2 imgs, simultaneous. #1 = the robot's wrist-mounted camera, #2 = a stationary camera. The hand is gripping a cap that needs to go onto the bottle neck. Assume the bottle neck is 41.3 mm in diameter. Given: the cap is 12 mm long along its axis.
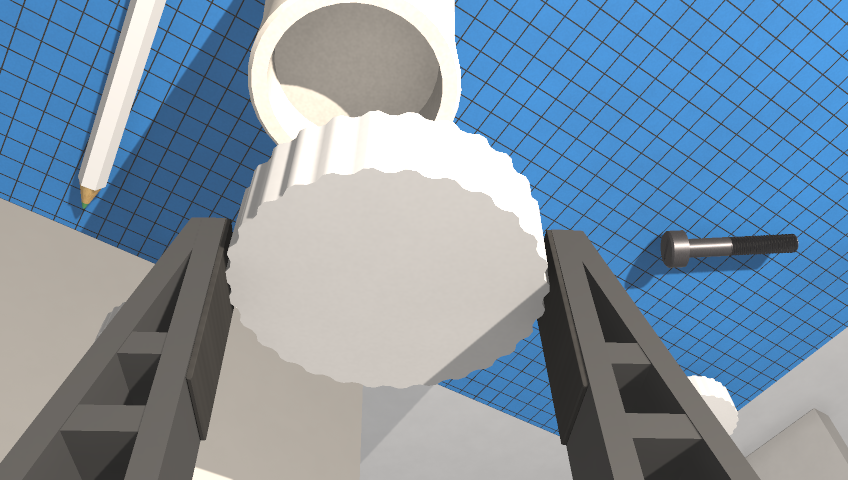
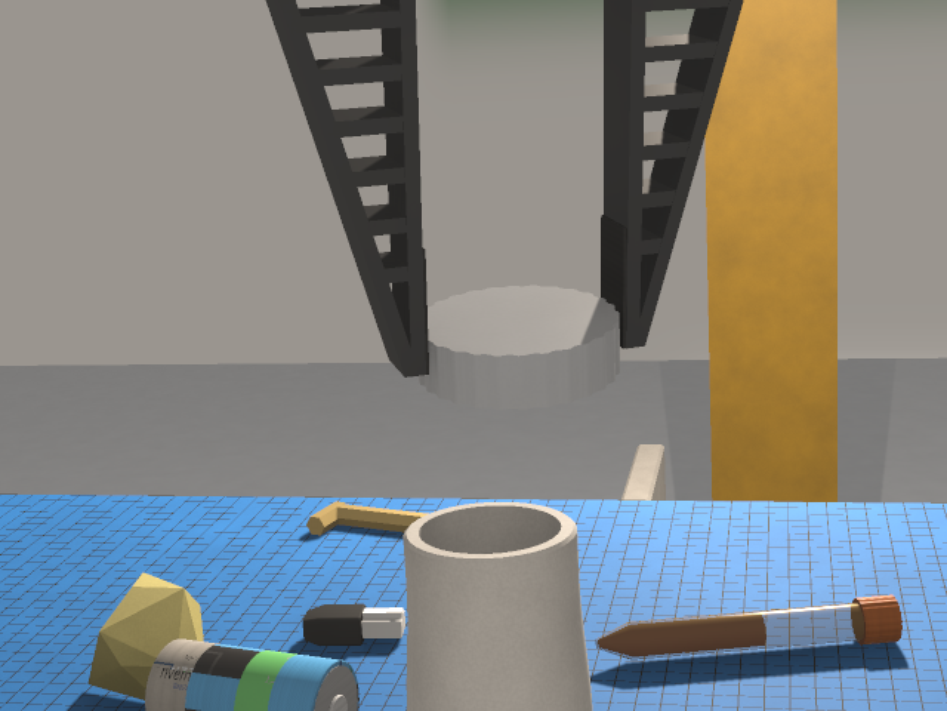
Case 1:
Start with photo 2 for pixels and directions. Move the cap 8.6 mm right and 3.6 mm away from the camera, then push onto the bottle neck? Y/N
No. That move goes the wrong way. Swing the cap's tail end 8 degrees away from the camera, pivoting on its leading end. Move the cap 8.6 mm left and 3.6 mm away from the camera. Then slide it straight on.

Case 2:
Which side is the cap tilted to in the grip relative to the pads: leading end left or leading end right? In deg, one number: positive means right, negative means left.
2

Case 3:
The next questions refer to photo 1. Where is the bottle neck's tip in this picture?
(355, 89)

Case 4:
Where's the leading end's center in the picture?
(391, 235)

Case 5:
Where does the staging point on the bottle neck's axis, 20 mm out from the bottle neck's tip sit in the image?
(351, 139)

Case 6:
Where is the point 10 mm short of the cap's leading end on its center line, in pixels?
(388, 282)

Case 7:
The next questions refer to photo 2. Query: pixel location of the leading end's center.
(518, 369)

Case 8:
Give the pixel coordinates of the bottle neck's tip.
(489, 528)

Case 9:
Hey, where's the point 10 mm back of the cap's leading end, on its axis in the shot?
(516, 328)

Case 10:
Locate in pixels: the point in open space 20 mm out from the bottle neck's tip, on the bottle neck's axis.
(485, 447)

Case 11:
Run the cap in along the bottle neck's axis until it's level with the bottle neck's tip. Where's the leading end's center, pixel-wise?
(526, 532)

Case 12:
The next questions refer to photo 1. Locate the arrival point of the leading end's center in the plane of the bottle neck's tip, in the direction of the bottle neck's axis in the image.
(390, 119)
